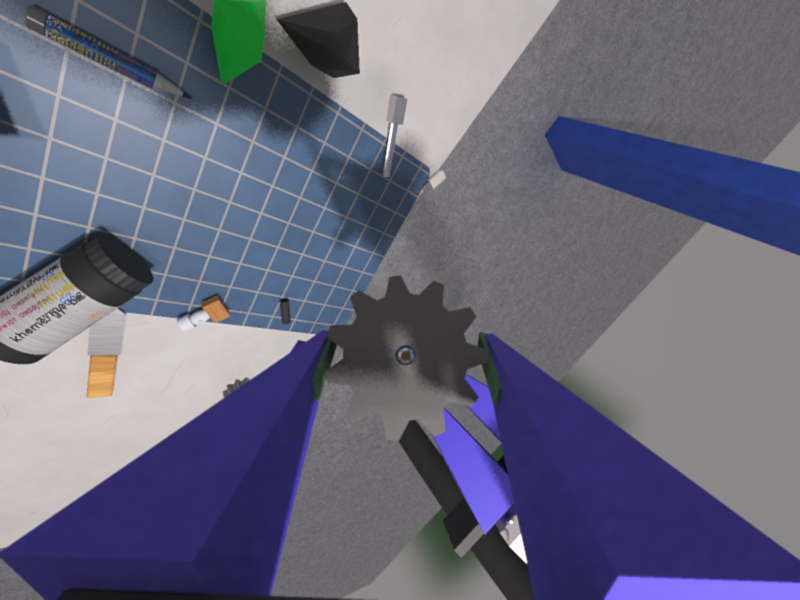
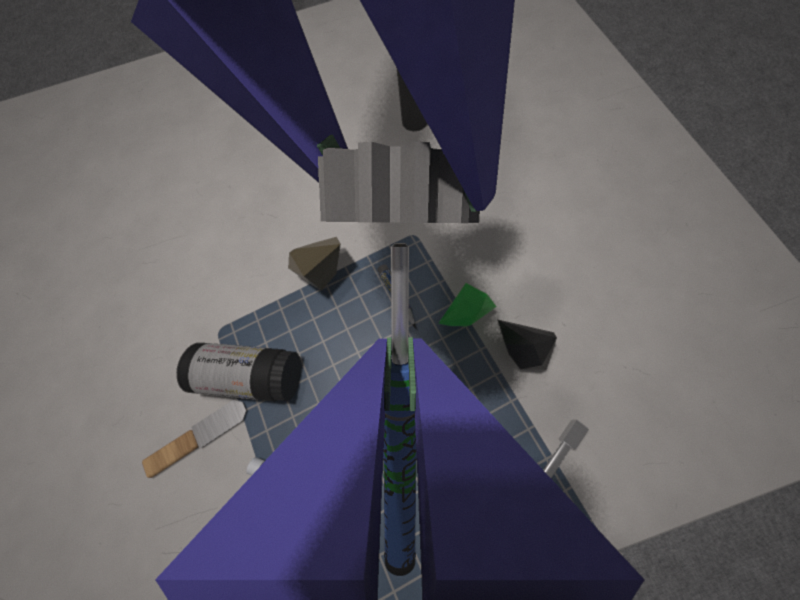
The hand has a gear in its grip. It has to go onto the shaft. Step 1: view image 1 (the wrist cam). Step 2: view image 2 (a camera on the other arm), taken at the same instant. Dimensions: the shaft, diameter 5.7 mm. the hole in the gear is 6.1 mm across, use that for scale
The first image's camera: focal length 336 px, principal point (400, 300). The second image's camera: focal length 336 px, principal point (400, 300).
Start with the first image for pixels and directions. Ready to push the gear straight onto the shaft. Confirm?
Yes. It's lined up and straight, so guide it straight on.
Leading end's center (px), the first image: (405, 355)
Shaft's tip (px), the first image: (405, 355)
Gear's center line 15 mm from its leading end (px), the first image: (405, 355)
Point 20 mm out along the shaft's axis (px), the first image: (404, 354)
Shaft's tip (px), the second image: (400, 243)
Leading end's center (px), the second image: (399, 222)
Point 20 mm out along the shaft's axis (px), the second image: (400, 177)
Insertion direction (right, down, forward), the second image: [0.00, 0.98, 0.22]
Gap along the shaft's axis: 6.5 mm
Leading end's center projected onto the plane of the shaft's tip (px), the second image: (399, 243)
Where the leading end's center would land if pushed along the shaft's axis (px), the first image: (405, 355)
